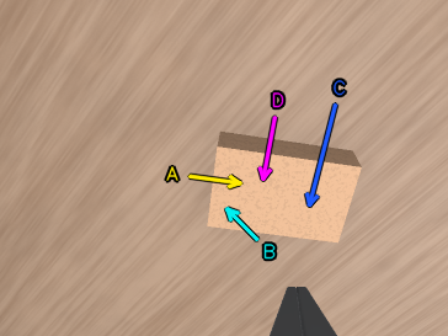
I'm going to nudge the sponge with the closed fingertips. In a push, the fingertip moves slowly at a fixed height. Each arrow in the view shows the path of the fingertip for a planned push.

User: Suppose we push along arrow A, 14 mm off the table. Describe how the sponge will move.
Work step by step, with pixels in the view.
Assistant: The push goes from (190, 176) to (239, 183).
In the view, it goes mostly right.
The center of mass is at (280, 188).
The push's line passes through the center of mass.
Pushing right, through the center of mass, slides it with almost no turn.
Answer: It slides along with almost no turn.
